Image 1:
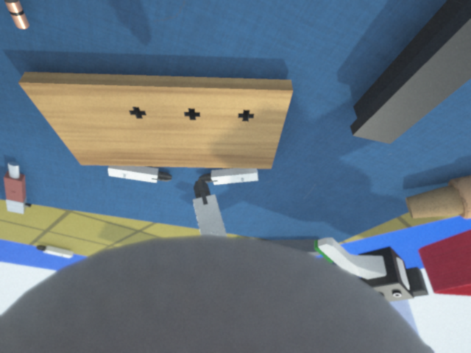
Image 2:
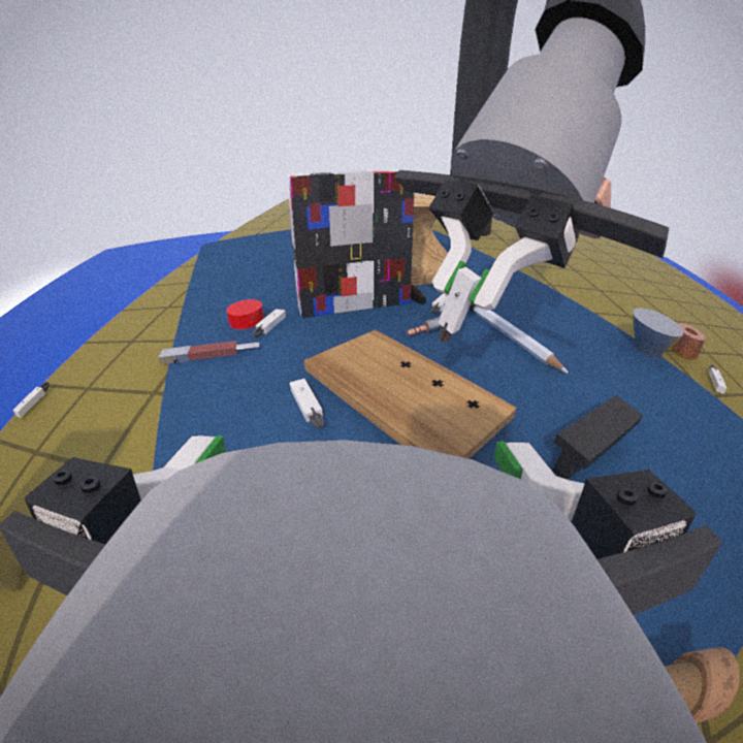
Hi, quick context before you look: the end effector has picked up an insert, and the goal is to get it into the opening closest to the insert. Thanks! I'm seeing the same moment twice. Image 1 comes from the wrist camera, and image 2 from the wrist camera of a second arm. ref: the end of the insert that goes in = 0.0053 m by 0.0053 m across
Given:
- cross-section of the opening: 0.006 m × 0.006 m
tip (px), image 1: (199, 180)
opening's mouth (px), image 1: (192, 114)
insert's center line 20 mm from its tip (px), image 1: (212, 231)
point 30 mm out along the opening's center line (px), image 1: (185, 177)
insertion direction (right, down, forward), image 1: [0.00, -0.85, 0.53]
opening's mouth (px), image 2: (437, 383)
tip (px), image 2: (442, 340)
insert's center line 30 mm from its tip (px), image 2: (466, 283)
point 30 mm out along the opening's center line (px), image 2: (443, 328)
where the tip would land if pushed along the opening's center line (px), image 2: (436, 392)
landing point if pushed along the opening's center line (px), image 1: (203, 124)

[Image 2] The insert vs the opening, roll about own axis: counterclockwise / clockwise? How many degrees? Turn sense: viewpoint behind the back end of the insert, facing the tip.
0.0°

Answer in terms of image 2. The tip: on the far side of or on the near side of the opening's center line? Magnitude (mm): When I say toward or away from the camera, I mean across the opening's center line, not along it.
near side, 7.2 mm

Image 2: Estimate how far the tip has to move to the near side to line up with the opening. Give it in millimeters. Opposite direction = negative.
-7.2

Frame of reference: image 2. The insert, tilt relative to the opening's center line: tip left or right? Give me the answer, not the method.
left

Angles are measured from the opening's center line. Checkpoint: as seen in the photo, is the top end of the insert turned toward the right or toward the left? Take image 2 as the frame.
right

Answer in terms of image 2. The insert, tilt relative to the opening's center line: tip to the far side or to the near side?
far side
